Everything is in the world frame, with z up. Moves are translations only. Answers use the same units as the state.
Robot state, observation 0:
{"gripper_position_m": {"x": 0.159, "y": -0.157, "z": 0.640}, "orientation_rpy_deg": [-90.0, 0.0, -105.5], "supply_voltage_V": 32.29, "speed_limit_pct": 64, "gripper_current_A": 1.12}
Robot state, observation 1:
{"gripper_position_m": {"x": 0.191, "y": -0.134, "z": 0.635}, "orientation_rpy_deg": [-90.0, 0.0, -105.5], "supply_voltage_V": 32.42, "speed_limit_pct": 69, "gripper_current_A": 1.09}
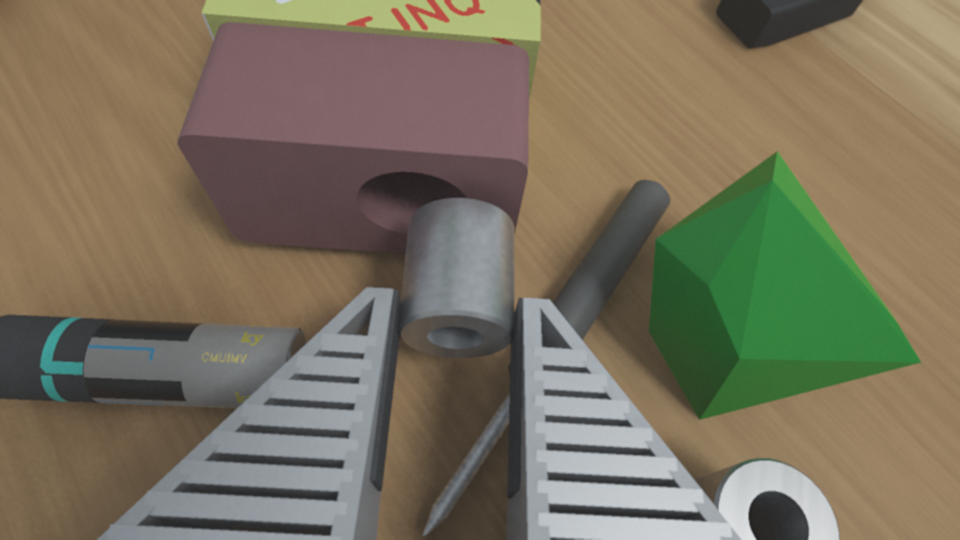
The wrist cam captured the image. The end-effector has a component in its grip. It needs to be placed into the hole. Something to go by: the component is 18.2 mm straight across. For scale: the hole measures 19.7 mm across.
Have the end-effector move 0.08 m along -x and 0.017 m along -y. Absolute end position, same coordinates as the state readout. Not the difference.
{"x": 0.111, "y": -0.151, "z": 0.635}

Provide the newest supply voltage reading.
32.42 V
